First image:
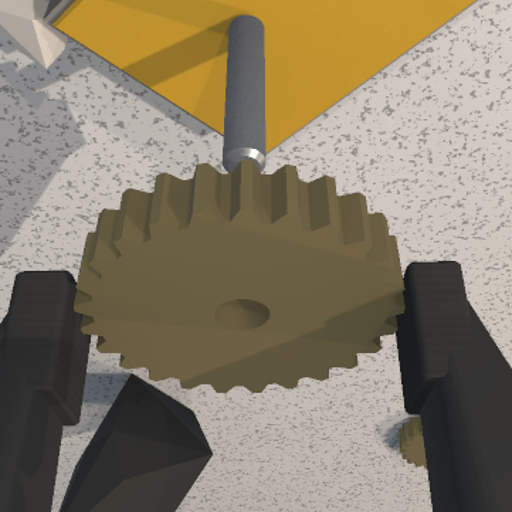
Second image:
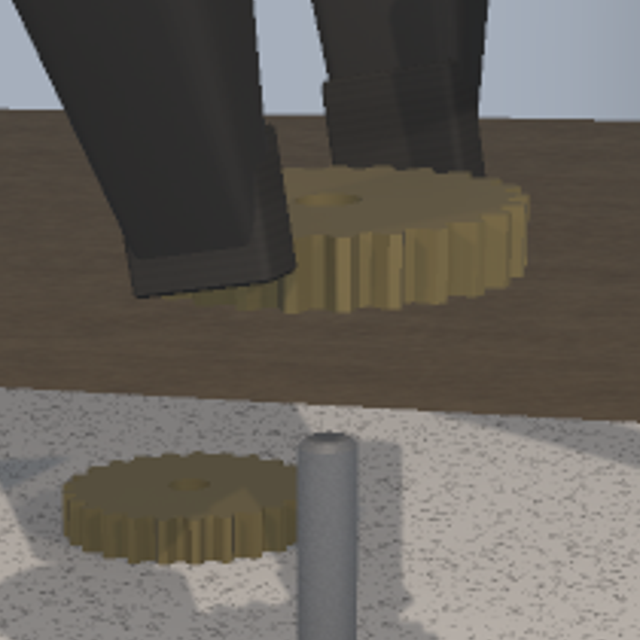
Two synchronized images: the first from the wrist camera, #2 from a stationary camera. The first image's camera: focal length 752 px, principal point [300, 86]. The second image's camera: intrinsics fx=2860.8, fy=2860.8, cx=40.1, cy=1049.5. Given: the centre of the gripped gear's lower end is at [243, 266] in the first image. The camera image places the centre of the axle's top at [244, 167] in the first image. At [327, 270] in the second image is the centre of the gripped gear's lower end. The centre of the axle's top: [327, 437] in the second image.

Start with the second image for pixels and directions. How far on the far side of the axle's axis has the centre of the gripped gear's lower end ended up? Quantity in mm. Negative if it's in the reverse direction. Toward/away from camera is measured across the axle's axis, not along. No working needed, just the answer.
-0.1

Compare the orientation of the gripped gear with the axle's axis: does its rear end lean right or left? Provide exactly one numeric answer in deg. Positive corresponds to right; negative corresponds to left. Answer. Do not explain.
0

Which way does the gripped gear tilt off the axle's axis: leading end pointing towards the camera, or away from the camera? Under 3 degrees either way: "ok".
ok
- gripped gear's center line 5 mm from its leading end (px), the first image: [242, 292]
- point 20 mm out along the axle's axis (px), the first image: [242, 256]
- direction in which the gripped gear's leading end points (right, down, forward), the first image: [-0.04, -0.66, 0.75]
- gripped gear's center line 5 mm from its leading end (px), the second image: [328, 231]
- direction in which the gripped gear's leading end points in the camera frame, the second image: [0.04, 0.89, 0.45]
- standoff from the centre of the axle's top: 22.0 mm
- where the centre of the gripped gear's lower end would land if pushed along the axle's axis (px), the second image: [327, 437]
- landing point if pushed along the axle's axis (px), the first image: [244, 167]

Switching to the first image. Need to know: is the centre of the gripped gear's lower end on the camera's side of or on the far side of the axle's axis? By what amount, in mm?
0.0 mm
